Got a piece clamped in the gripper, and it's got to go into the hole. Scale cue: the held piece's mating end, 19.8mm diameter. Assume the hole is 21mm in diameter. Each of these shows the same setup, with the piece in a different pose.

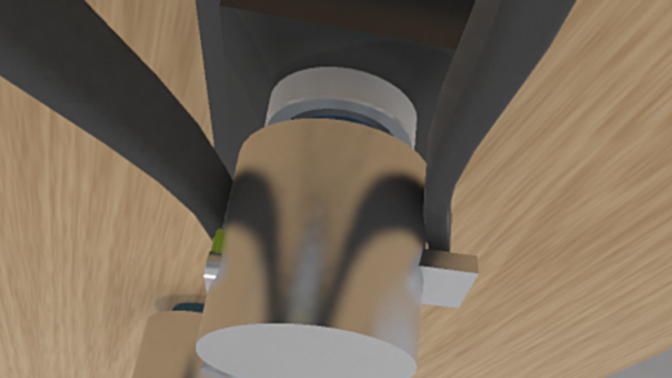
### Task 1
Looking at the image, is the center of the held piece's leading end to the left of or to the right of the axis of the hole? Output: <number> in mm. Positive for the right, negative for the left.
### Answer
0.3
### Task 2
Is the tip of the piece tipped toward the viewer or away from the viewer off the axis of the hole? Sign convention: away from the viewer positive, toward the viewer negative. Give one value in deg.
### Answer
-0.1
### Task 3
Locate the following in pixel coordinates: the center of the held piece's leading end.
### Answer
(341, 144)
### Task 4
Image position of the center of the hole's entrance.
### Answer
(340, 143)

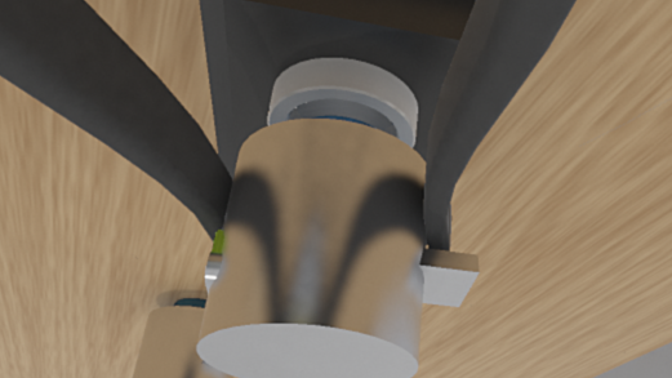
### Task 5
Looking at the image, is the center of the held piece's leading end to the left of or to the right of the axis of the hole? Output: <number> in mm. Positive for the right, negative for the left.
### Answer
0.0
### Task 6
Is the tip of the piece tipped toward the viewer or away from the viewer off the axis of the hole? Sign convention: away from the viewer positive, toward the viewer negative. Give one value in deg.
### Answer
0.0
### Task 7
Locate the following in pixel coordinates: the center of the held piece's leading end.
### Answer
(340, 144)
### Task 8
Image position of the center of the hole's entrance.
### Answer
(342, 133)

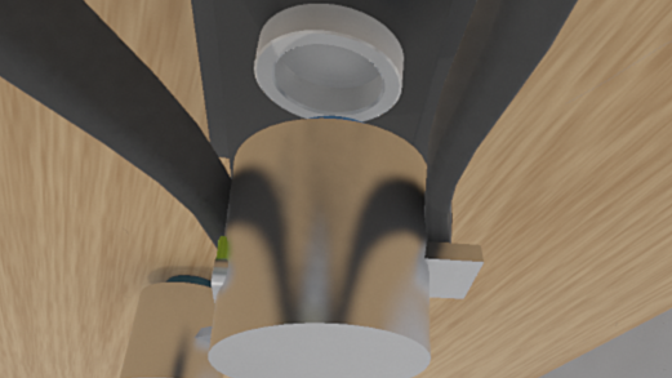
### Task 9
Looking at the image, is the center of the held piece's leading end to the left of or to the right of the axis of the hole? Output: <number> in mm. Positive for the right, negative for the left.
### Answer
2.6
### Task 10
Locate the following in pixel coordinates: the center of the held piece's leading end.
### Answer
(334, 144)
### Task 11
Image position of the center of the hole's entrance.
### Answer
(328, 82)

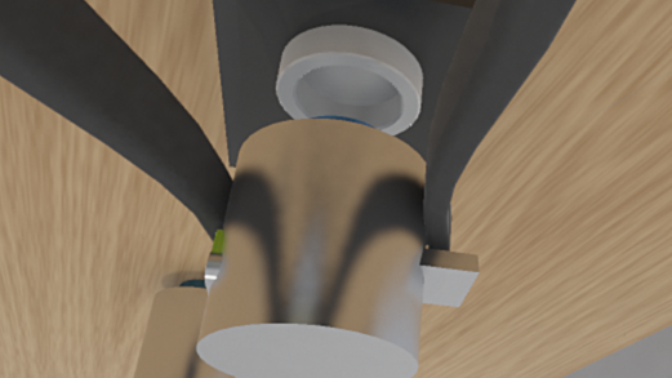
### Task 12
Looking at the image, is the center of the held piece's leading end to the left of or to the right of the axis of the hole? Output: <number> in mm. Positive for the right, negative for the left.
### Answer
-0.4
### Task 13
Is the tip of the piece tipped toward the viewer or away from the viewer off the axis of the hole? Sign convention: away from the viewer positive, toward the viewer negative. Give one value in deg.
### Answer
0.0
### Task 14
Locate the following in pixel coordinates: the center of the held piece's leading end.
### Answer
(340, 144)
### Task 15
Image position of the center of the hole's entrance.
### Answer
(349, 101)

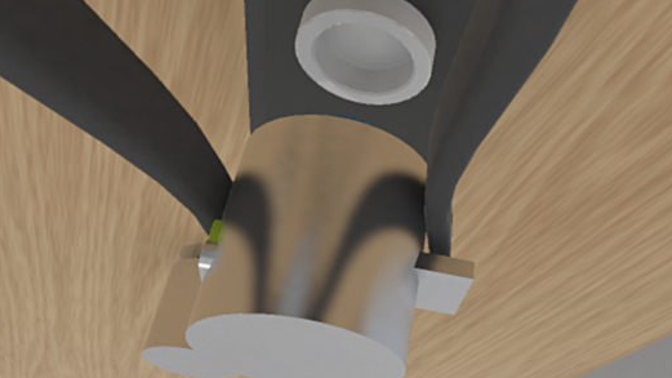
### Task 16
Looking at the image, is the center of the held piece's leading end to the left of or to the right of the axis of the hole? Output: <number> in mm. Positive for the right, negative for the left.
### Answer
0.5
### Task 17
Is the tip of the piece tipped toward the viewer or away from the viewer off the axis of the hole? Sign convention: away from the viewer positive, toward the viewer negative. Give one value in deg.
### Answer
0.0
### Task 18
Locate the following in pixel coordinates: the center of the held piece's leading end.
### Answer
(346, 144)
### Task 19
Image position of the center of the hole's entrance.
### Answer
(363, 61)

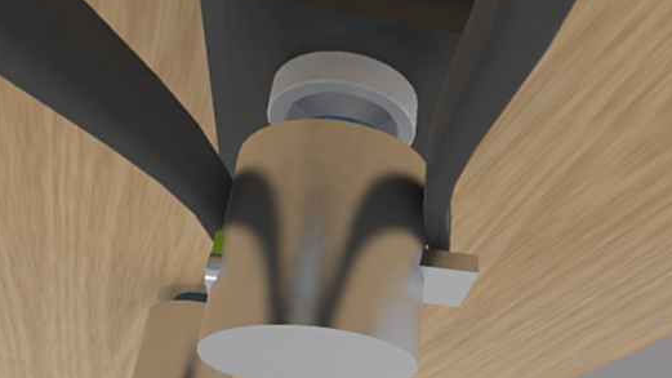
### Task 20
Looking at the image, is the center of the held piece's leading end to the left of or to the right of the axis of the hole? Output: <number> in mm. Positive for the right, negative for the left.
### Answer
0.2
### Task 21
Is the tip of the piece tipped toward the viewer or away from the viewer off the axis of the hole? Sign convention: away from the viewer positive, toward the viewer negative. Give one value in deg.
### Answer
0.0
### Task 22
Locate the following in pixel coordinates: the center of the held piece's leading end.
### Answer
(340, 144)
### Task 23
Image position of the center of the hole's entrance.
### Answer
(342, 127)

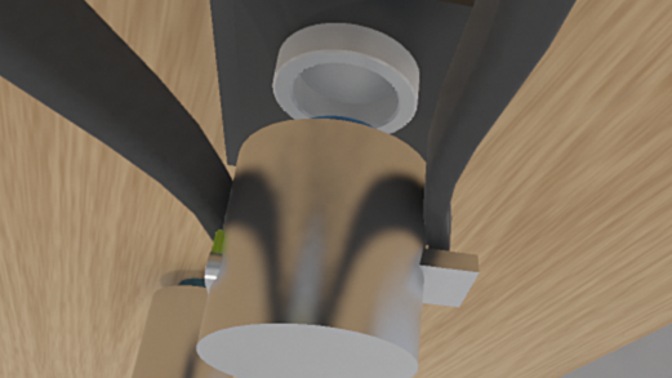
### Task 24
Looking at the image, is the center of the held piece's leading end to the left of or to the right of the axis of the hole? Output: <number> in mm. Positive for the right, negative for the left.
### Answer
0.3
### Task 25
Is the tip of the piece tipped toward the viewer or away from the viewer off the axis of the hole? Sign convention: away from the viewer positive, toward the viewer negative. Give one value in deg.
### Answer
0.0
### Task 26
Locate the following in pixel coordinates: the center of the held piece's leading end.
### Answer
(340, 144)
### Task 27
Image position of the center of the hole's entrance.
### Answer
(345, 99)
